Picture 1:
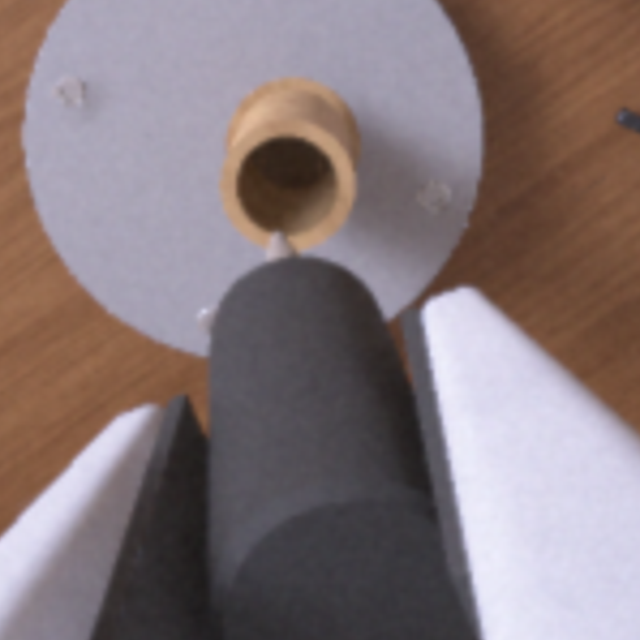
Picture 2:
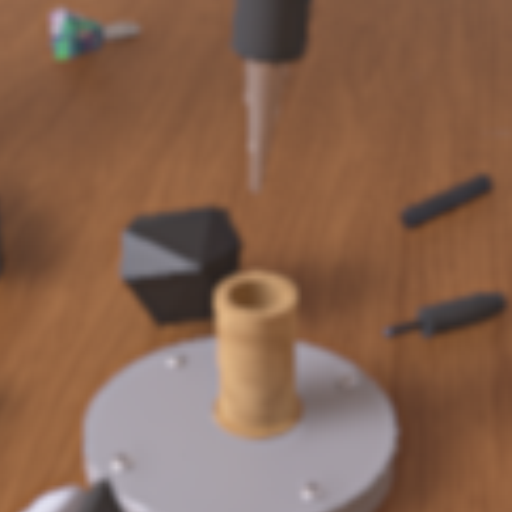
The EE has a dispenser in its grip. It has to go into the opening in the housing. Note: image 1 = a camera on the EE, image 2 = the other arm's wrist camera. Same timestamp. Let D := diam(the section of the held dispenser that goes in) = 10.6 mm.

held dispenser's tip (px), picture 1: x=278, y=239
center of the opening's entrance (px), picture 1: x=287, y=186
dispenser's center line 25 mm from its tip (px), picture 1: x=290, y=302
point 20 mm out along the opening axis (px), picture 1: x=282, y=215
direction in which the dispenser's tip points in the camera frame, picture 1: [-0.08, -0.20, 0.98]
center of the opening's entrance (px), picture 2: x=256, y=294
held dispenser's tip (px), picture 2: x=256, y=191
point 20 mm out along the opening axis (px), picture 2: x=255, y=227
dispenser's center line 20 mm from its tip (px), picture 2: x=263, y=116
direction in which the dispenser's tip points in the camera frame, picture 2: [-0.10, 0.90, 0.42]
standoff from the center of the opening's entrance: 30.5 mm
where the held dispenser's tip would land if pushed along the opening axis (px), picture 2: x=258, y=295
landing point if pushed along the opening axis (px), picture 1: x=286, y=191
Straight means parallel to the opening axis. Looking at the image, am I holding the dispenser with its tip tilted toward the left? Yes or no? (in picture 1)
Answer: Yes
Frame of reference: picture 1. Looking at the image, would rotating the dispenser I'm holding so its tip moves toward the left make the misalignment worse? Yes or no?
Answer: Yes
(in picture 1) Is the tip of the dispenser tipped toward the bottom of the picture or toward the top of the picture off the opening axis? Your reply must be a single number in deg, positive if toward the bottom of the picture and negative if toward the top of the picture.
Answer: -2
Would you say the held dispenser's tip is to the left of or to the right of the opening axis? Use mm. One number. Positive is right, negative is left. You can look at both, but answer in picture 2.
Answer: 0.4
